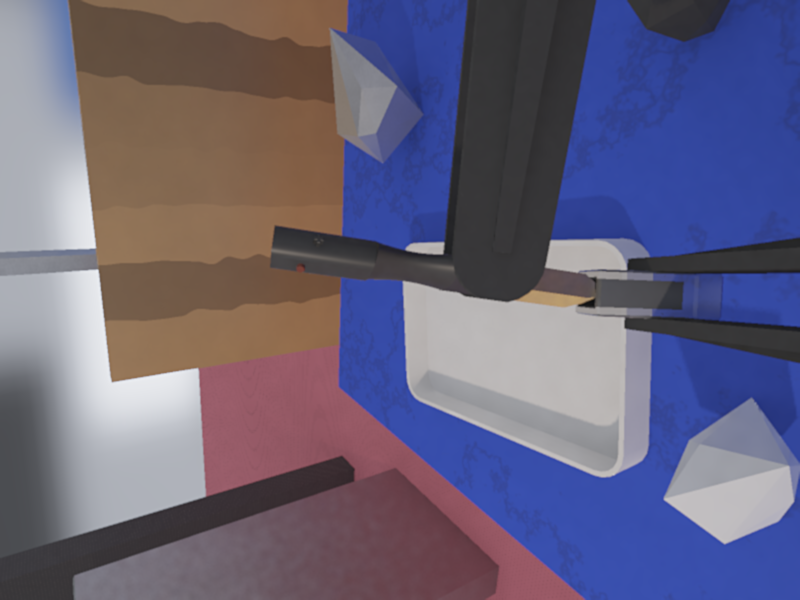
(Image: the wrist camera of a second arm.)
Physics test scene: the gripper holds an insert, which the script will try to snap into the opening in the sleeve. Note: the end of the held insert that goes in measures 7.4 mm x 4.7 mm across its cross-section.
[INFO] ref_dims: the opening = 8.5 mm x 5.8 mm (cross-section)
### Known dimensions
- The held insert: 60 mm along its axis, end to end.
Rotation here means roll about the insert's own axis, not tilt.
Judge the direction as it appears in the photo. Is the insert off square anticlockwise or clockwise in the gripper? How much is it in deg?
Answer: anticlockwise, 17.9 degrees
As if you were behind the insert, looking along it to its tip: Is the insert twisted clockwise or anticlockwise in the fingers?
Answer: anticlockwise
